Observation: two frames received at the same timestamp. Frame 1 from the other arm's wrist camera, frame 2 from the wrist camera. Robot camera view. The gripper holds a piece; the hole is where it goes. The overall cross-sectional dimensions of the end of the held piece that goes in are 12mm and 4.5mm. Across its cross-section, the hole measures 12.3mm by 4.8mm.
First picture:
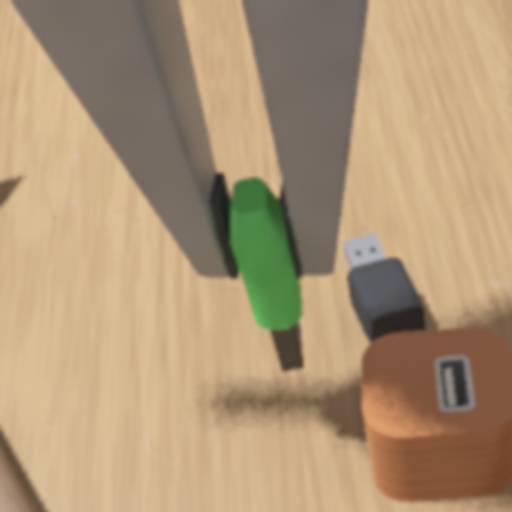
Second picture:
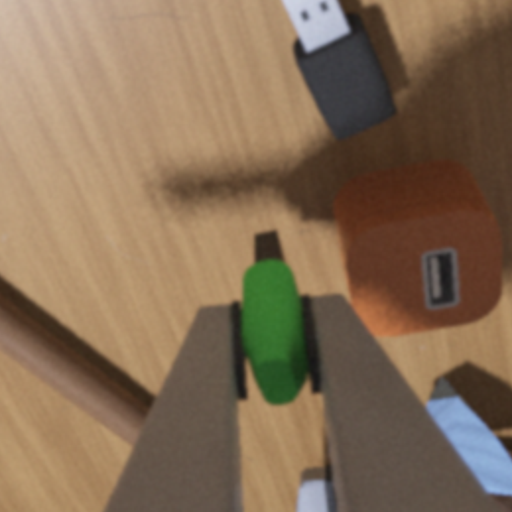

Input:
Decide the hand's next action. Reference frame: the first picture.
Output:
Swing the piece's rear end 2 degrees right, pivoting on its tip. Twist it 3 degrees clockwise, as seen from its rear end. Shift the piece 3.0 cm right and 1.4 cm to the near side. Then push it straight in.

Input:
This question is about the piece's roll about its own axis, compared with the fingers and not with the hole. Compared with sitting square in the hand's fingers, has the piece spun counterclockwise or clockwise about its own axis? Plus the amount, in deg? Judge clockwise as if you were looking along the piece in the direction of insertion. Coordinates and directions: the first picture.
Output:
9 degrees counterclockwise
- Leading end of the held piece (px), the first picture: [291, 349]
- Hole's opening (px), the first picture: [454, 383]
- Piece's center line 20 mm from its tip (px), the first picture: [269, 267]
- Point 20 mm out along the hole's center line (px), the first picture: [452, 301]
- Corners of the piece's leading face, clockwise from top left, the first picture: [279, 330], [301, 327], [304, 369], [281, 373]
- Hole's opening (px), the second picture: [440, 279]
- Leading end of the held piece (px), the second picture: [272, 256]
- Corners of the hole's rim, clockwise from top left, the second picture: [426, 255], [451, 251], [454, 302], [430, 306]
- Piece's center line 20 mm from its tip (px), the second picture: [274, 322]
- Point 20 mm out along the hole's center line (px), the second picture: [465, 345]
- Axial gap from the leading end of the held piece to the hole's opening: 0.0 cm
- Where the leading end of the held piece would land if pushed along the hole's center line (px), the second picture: [272, 256]
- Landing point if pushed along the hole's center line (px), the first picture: [292, 350]
